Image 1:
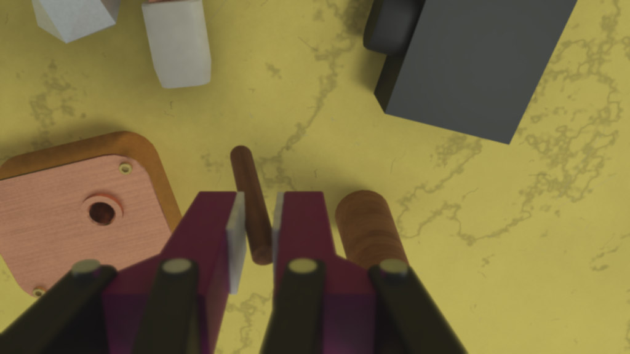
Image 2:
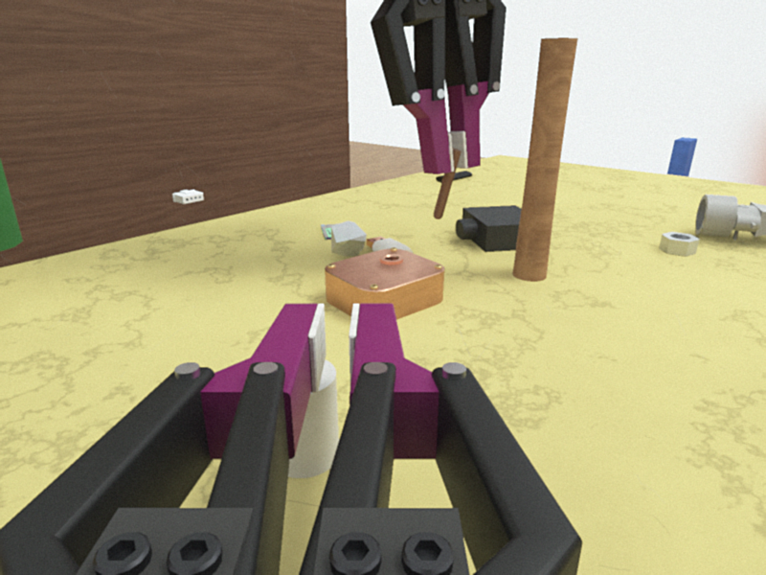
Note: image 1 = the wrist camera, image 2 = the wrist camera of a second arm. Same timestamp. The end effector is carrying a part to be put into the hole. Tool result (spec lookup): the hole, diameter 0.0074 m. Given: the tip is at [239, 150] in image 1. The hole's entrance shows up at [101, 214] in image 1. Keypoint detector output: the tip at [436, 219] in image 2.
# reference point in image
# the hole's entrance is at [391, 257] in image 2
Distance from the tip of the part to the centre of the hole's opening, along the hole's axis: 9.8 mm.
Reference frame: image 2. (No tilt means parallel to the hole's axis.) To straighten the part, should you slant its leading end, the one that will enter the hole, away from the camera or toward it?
toward
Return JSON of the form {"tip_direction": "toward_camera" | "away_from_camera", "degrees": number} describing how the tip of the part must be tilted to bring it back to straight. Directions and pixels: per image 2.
{"tip_direction": "toward_camera", "degrees": 4}
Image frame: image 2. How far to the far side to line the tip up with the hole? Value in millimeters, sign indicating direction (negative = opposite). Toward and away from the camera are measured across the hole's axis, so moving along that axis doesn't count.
-42.8
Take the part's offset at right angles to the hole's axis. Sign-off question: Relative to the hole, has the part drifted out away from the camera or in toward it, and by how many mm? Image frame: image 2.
Out away from the camera, 42.8 mm
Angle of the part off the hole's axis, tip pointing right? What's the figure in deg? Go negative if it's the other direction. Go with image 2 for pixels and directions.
-12
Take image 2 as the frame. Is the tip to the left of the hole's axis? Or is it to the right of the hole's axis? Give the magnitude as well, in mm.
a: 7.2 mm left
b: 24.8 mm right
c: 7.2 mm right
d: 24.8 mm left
b
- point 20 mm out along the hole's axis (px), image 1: [84, 251]
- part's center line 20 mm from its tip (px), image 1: [250, 194]
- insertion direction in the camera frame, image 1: [-0.09, -0.46, 0.88]
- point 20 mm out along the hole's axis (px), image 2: [391, 221]
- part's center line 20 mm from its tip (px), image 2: [445, 187]
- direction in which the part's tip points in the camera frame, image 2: [-0.21, 0.86, 0.47]
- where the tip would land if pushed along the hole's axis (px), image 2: [436, 234]
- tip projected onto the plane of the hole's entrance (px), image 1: [240, 136]
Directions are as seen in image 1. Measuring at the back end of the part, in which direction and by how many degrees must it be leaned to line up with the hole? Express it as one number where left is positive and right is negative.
+11°
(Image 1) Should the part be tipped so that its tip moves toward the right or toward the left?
Its tip should move toward the right.
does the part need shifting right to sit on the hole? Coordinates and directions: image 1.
no
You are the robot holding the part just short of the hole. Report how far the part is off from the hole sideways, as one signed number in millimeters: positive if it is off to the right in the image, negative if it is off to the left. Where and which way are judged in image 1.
+32.9 mm
